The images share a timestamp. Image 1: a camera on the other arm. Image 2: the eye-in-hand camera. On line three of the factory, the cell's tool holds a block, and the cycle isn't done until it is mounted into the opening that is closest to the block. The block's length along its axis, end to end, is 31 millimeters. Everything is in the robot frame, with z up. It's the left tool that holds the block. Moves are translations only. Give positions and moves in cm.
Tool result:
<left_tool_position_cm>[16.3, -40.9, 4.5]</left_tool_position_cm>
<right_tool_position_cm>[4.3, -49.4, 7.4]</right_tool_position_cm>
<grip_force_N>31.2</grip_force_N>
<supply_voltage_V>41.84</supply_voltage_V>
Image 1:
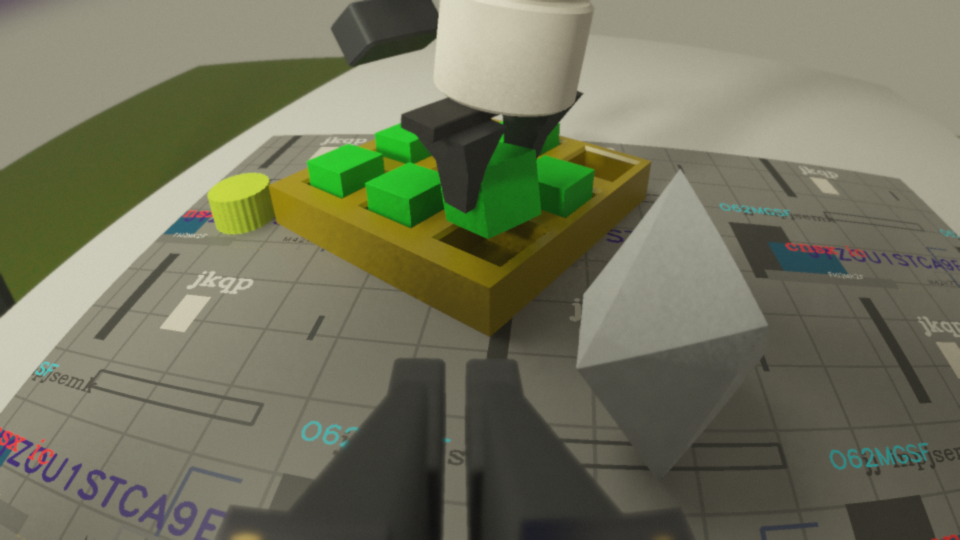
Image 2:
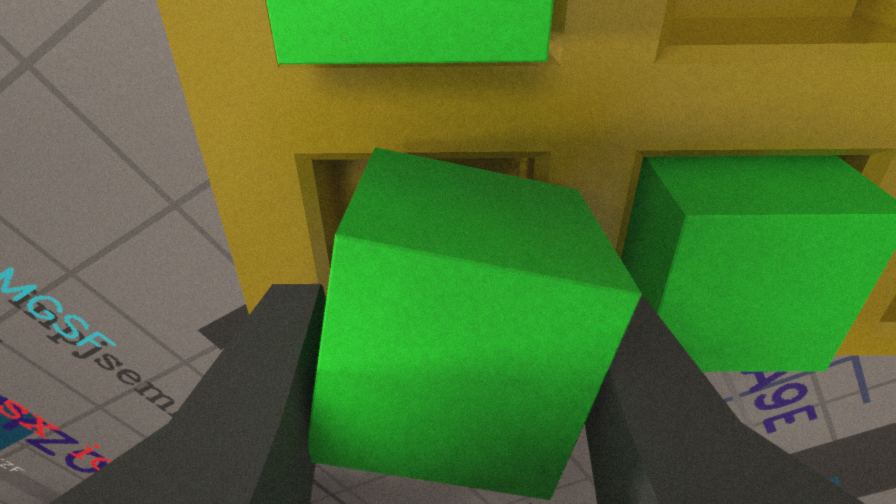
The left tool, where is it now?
[16.3, -40.9, 4.5]
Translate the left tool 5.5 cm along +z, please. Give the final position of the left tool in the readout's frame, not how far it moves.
[16.3, -40.9, 10.0]
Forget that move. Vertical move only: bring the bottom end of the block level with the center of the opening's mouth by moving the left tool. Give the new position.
[16.3, -40.9, 4.0]
